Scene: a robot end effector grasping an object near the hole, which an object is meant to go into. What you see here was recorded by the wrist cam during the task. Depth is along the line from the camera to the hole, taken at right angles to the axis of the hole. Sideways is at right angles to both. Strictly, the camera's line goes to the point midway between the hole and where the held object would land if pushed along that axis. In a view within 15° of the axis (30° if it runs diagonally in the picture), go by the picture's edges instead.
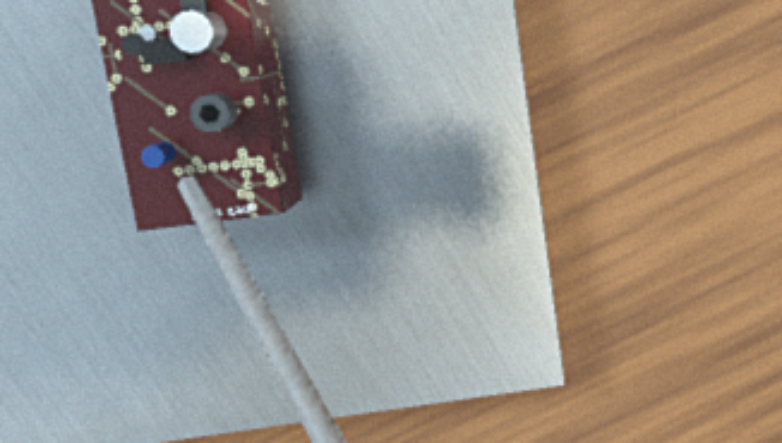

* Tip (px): (188, 184)
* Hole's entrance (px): (209, 113)
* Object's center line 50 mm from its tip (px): (278, 348)
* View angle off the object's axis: 28°
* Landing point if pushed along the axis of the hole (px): (226, 164)
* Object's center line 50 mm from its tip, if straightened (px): (30, 263)
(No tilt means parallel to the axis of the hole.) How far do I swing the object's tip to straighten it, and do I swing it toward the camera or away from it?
23°, toward the camera
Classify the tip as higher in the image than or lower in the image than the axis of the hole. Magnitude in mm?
Lower, 10 mm
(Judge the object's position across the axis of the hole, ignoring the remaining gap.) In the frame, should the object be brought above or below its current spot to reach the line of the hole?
Above
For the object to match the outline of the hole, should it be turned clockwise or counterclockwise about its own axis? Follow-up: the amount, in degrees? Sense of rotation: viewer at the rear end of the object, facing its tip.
Unclear from this view: probably between 17° clockwise and 15° counterclockwise. I'd look again from closer, or from another side.
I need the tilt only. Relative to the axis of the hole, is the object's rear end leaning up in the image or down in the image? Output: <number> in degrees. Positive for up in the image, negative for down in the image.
-27
